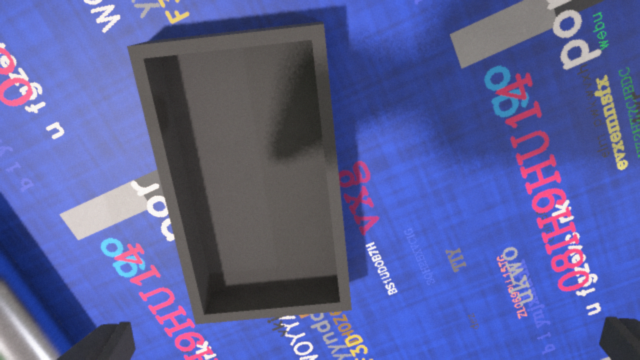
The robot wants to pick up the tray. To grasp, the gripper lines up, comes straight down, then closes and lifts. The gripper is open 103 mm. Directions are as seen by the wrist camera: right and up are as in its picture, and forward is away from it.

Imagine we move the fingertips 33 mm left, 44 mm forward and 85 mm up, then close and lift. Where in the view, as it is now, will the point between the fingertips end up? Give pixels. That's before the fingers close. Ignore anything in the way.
(248, 15)

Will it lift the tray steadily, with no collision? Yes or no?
No

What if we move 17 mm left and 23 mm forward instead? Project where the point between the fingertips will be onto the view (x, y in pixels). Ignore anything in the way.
(295, 304)

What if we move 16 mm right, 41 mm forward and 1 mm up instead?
(406, 286)
